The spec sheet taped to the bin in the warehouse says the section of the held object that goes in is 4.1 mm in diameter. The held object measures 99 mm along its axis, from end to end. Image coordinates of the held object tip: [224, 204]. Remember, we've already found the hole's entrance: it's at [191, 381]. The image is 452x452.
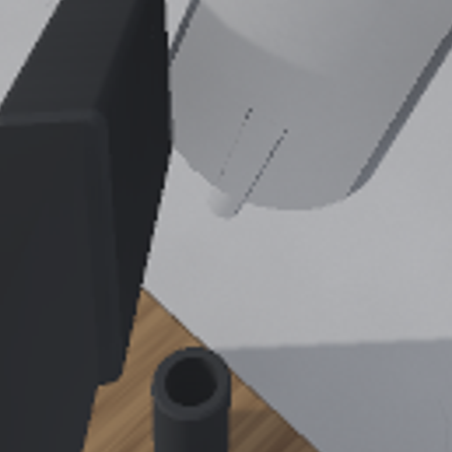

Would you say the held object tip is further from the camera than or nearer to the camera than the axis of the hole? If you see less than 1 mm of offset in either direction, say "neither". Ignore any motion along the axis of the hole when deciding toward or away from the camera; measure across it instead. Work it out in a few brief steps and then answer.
Bottom at [224, 204], hole at [191, 381]
Gap along the axis ≈ 26.0 mm
Pushed straight in, it lands at [220, 337]
Its miss has a component of 42.0 px further from the camera
Scale that way ≈ 8.48 px/mm
Offset = 42.0 / 8.48 = 5.0 mm
So: further
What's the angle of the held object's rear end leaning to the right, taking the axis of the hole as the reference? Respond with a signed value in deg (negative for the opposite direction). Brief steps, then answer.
Bottom at [224, 204]
20 mm back along its center line: [285, 87]
If it were straight, that would be at [227, 78]
The difference has a component of 58.5 px to the right
At about 11.04 px/mm, that's 58.5 / 11.04 = 5.3 mm
Its rear end leans asin(5.3 / 20) = 15° that way, so its bottom points to the left
So: 15
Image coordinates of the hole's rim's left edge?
[164, 382]
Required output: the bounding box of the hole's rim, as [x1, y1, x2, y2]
[164, 356, 218, 406]
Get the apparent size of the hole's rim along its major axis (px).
55 px
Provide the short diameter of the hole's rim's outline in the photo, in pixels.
49 px
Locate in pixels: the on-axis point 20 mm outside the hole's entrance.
[191, 281]
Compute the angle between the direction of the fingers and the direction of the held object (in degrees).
58°
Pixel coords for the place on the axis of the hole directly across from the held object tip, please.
[191, 248]
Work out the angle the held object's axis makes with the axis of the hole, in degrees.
15°
